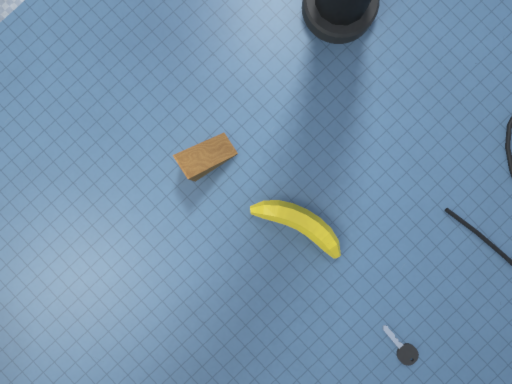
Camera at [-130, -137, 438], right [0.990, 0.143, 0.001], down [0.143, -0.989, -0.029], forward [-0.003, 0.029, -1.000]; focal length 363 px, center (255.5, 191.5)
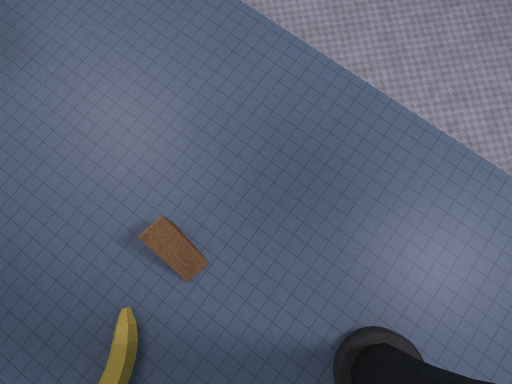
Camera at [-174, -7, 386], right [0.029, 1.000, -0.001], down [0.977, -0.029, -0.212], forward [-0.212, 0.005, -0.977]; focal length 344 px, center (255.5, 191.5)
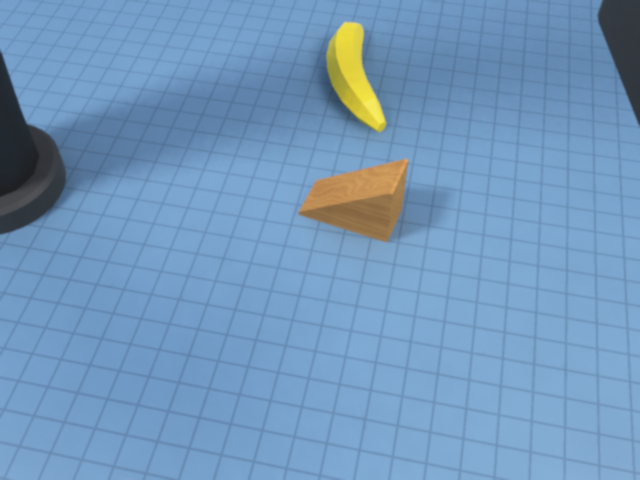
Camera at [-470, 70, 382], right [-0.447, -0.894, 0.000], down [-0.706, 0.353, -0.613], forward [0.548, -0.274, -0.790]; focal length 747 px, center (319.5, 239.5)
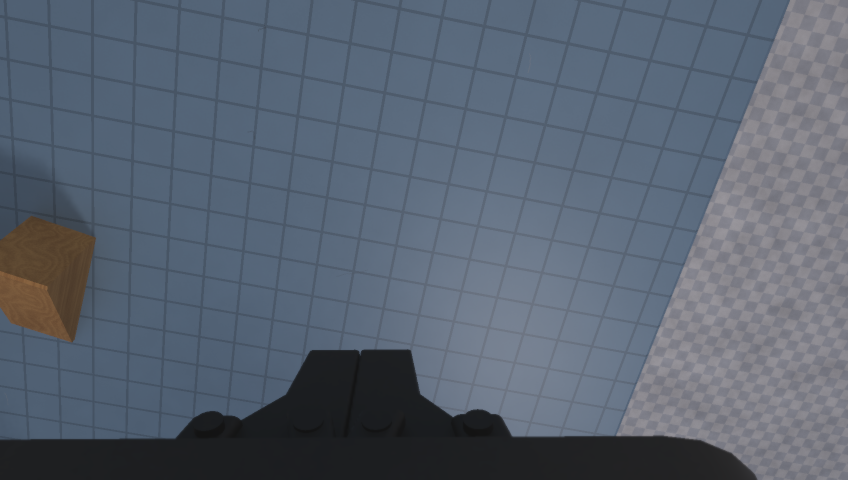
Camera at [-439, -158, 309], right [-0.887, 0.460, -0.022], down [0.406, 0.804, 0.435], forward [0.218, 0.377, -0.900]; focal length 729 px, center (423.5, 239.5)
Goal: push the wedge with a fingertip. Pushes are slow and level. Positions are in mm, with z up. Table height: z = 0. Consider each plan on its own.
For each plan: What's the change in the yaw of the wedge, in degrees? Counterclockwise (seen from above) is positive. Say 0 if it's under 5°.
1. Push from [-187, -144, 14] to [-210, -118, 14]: -41
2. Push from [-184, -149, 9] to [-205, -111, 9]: -43
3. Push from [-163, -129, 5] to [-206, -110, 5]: -47
